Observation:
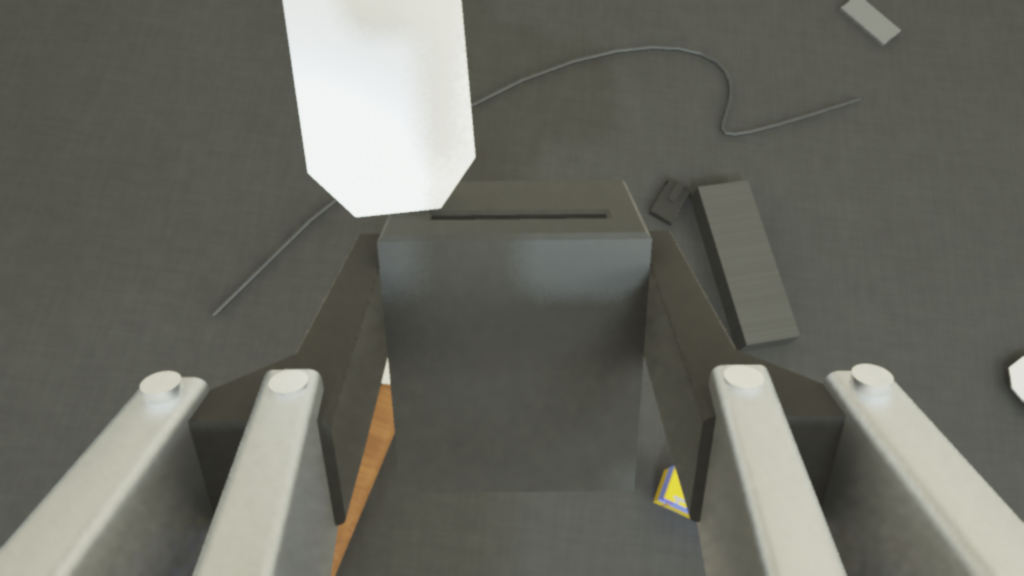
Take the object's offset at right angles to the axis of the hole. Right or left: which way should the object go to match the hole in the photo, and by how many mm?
Right, 20.2 mm
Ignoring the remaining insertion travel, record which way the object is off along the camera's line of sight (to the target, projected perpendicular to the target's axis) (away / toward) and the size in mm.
Away, 2.2 mm
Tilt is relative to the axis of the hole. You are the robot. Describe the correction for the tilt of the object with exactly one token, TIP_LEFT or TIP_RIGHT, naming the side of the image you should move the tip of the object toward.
TIP_LEFT
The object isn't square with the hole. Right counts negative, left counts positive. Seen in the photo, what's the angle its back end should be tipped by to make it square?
-3°
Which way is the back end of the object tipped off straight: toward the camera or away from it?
The back end is tipped away from the camera.
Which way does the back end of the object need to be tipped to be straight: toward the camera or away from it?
The back end needs to be tipped toward the camera.
